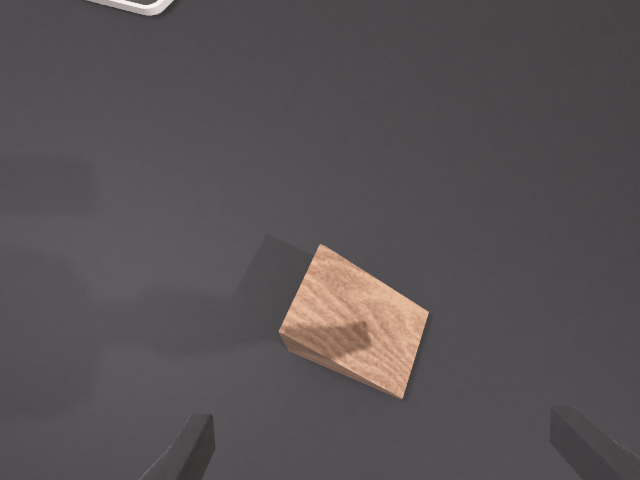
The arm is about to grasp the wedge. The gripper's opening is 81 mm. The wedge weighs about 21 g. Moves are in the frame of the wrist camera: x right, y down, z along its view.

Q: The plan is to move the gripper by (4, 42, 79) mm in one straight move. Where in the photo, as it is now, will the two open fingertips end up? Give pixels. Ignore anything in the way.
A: (271, 438) and (453, 434)

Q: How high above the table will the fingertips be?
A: -24 mm

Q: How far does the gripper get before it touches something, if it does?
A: About 63 mm
